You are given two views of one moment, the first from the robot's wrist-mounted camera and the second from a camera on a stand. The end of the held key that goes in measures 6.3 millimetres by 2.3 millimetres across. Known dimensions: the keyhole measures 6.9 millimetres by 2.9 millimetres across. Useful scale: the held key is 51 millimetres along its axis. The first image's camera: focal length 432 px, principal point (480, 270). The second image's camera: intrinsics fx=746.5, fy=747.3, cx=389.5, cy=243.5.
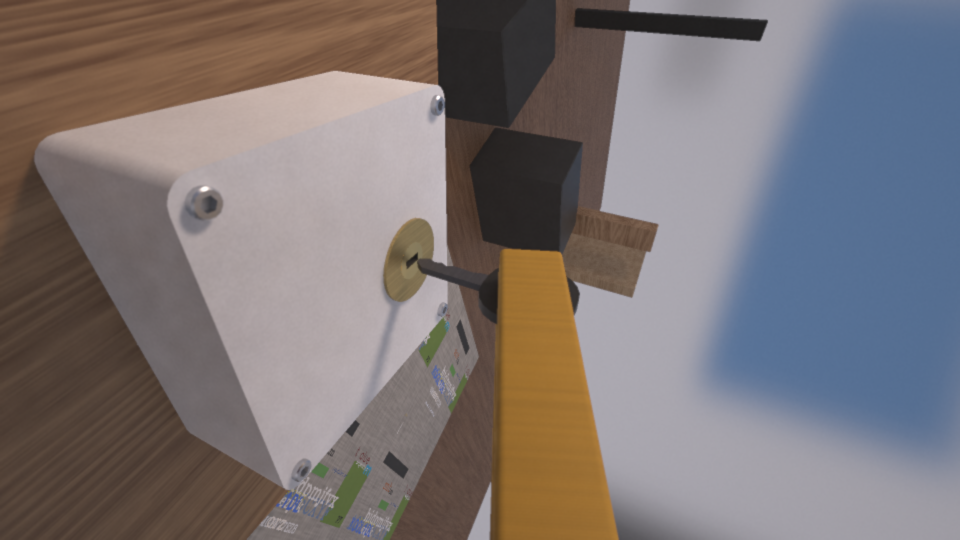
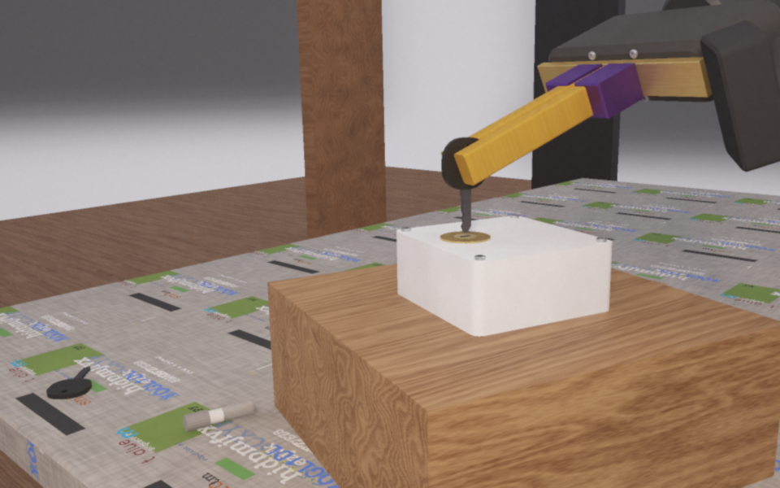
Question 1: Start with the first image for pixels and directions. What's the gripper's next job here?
It's lined up and straight, so guide it straight in.
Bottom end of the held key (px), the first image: (418, 262)
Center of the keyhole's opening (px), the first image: (412, 260)
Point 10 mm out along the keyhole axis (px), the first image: (439, 269)
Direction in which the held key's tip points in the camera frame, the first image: [-0.90, -0.27, 0.34]
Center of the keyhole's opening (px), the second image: (465, 236)
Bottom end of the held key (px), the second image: (465, 231)
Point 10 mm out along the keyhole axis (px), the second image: (465, 218)
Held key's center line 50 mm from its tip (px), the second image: (465, 139)
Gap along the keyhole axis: 3 mm
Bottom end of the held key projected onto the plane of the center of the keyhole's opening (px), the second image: (465, 236)
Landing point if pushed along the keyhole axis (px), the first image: (412, 260)
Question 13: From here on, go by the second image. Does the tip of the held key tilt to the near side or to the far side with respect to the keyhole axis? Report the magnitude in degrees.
0°
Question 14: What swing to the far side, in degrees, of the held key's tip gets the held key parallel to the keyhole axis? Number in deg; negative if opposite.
0
